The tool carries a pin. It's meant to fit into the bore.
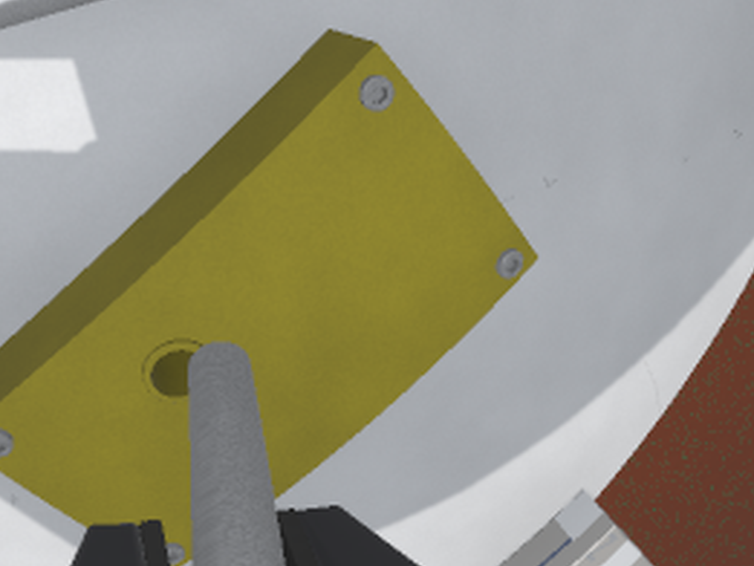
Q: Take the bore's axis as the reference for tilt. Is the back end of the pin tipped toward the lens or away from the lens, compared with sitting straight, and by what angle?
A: Toward the lens, 4°

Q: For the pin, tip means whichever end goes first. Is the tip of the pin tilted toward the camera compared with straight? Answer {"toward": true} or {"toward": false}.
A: {"toward": false}

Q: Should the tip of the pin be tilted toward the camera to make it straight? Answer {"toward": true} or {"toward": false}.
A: {"toward": true}

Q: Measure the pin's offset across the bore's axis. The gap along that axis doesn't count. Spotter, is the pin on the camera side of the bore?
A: Yes

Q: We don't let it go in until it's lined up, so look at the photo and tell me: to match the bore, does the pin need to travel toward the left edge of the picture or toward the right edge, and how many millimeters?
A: Toward the left edge, 6.1 mm

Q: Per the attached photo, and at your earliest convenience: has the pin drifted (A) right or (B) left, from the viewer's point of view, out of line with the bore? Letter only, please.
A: A

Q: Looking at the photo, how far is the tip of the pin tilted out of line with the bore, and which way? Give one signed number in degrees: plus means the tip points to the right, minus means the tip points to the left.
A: 8°
